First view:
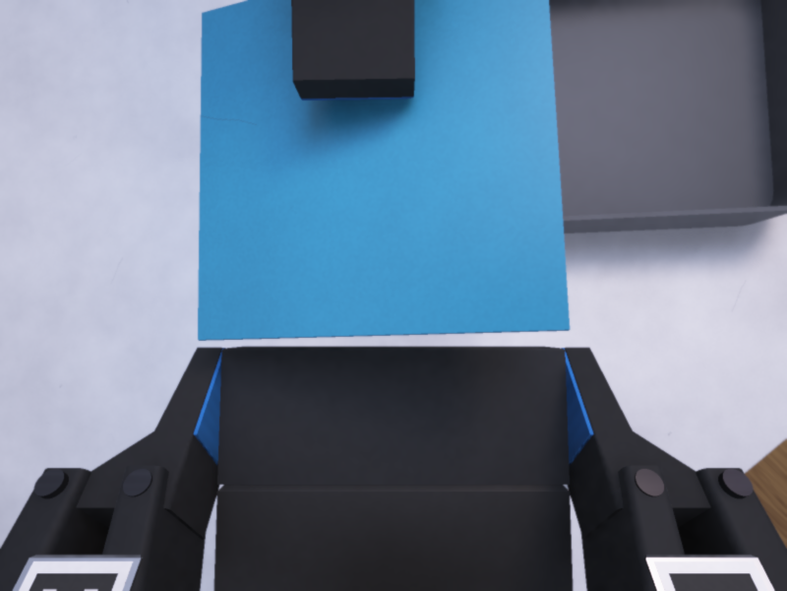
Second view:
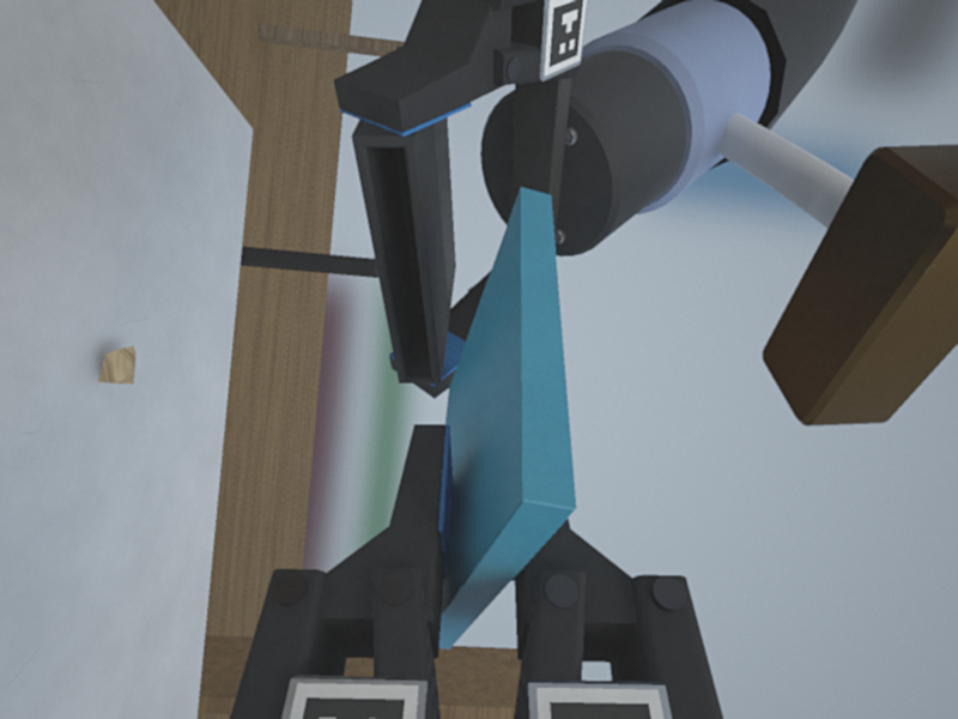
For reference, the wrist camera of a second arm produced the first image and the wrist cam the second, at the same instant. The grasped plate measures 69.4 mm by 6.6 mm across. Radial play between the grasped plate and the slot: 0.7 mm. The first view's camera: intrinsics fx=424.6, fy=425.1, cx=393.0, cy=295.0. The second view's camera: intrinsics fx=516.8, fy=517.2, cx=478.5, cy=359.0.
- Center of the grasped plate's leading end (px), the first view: [367, 336]
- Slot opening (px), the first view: [393, 347]
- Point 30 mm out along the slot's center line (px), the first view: [393, 222]
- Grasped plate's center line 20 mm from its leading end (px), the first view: [364, 230]
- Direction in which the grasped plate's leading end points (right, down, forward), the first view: [0.03, 1.00, -0.09]
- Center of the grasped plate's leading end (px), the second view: [490, 309]
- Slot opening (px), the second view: [405, 286]
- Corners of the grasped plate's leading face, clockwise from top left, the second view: [520, 186], [551, 194], [470, 393], [449, 388]
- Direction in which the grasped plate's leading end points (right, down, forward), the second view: [0.05, -0.74, 0.67]
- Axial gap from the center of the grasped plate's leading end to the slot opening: 2.9 mm
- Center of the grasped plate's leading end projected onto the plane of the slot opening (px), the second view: [490, 302]
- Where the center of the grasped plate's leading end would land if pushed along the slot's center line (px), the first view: [367, 351]
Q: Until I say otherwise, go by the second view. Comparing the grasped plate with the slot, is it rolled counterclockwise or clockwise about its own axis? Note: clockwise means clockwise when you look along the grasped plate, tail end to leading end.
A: Clockwise
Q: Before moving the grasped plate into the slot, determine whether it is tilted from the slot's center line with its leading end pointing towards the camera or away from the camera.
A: Towards
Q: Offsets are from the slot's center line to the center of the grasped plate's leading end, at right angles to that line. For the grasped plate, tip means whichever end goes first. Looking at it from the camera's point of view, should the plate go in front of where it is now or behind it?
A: front
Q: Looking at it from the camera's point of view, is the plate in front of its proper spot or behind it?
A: behind
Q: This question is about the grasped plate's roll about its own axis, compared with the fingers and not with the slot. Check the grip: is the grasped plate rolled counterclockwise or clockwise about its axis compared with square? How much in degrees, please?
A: Clockwise, 14°
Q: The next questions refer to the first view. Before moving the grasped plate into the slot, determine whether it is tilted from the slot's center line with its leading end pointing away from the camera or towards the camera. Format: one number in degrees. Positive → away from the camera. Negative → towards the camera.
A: 0
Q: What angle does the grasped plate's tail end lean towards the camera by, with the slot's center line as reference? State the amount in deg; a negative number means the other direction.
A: 0
